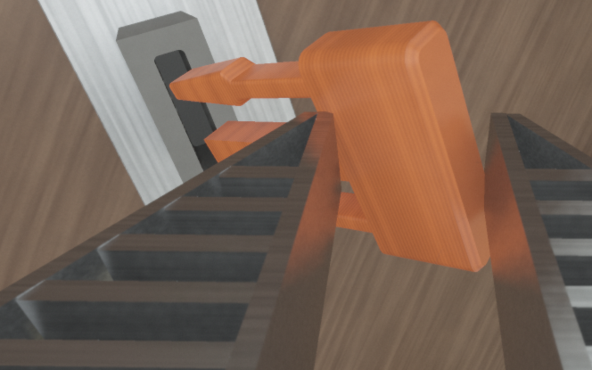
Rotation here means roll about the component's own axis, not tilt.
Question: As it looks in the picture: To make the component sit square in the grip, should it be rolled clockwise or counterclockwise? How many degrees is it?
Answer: Clockwise, 33°

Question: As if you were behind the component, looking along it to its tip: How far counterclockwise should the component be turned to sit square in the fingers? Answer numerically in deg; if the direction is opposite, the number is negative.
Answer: -33

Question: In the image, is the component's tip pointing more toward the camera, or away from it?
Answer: Away

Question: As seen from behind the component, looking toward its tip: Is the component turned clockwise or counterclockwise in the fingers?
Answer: Counterclockwise
